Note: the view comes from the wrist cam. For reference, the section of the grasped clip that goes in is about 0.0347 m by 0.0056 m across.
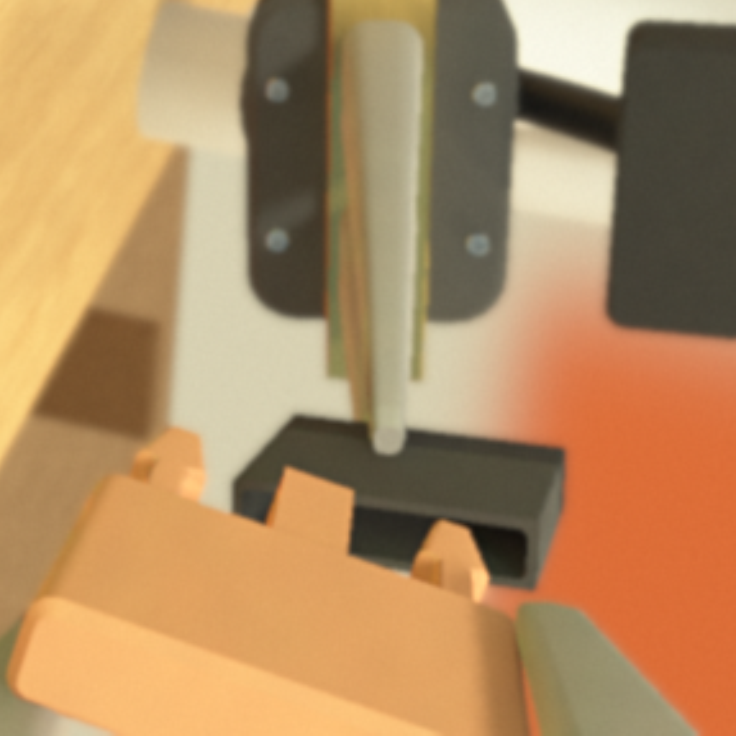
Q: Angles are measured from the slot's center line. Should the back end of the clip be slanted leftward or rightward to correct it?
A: It should be slanted leftward.

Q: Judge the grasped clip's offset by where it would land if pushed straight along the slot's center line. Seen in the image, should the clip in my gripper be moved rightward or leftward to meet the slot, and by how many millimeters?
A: Leftward, 0.8 mm

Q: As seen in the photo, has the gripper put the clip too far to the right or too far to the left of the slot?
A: It has put it too far to the right.

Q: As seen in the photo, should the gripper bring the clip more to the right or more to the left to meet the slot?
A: It should bring it more to the left.

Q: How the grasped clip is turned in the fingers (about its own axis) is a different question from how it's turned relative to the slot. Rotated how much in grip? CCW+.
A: -18°

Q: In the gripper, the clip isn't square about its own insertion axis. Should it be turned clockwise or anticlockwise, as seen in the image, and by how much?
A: anticlockwise, 18°

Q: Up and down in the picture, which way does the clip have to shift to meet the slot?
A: Down

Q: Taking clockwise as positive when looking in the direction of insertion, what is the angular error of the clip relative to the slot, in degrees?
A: 18°

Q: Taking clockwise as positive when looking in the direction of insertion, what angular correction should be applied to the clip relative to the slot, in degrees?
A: -18°

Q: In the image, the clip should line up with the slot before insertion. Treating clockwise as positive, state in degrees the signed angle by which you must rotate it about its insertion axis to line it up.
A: -18°
